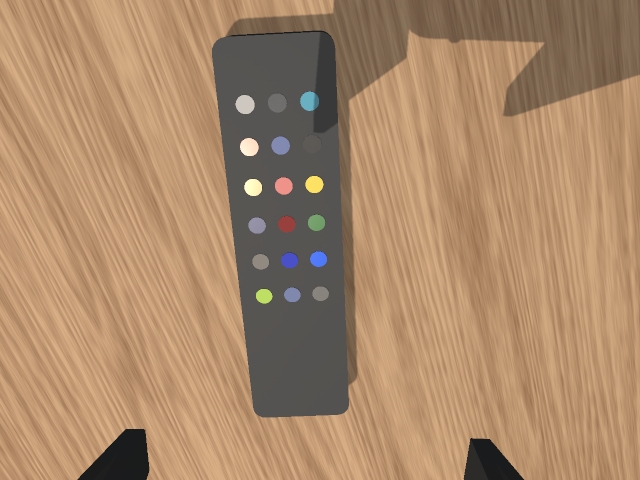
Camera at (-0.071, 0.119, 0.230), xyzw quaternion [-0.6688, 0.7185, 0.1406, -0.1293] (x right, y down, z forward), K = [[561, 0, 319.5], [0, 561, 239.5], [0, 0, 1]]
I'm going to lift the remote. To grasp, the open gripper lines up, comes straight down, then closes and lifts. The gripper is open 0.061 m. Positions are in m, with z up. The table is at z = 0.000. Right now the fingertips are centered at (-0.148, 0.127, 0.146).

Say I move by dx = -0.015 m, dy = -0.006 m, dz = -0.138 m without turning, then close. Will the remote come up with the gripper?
No.

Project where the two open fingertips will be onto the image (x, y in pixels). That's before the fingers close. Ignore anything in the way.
(260, 244) and (402, 249)

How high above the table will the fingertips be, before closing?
0.008 m

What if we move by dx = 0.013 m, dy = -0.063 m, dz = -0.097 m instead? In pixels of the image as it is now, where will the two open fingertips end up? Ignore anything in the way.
(407, 202) and (586, 207)
